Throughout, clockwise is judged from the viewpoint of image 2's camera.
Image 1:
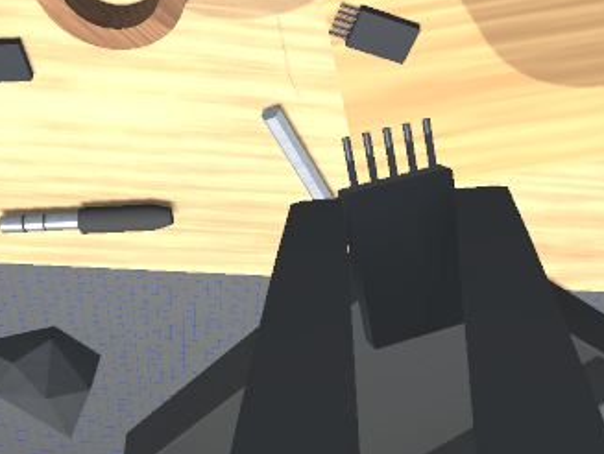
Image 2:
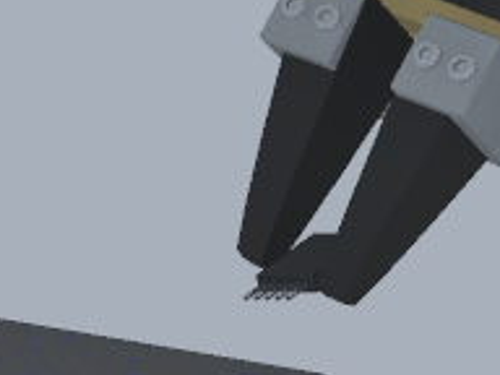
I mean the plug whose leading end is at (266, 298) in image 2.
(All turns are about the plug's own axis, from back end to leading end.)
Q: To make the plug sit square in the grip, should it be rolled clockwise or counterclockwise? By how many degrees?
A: Clockwise, 20°
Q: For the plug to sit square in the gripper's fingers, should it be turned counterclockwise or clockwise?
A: Clockwise
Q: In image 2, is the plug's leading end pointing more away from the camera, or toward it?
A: Toward
